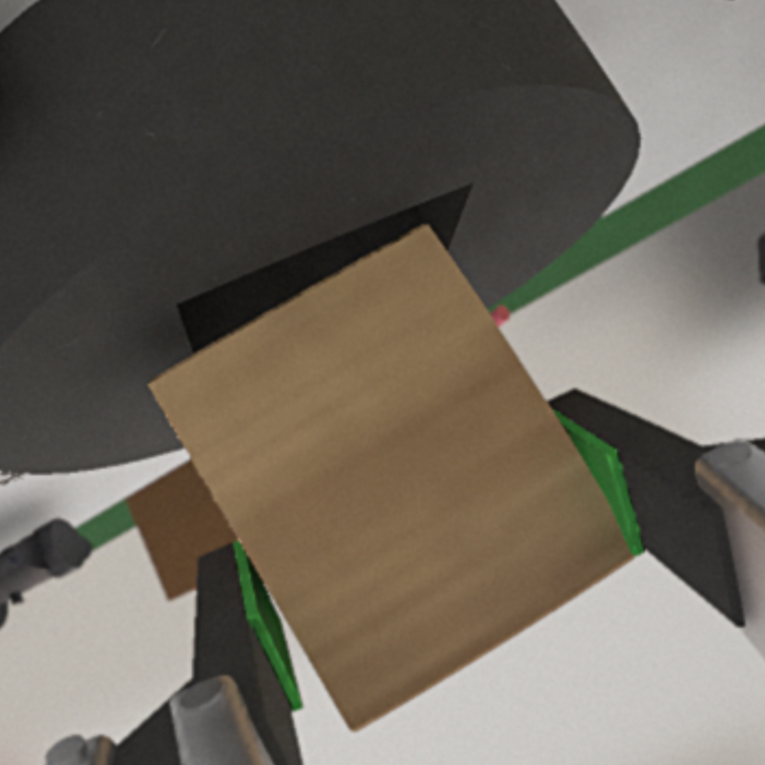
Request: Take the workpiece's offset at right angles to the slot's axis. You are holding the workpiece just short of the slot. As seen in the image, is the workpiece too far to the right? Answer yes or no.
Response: No
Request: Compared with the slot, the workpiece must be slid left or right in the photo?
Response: Right
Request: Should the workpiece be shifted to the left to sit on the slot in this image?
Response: No
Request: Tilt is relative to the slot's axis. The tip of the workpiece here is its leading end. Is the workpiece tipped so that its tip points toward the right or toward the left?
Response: Its tip points toward the left.
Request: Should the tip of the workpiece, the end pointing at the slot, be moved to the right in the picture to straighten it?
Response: Yes
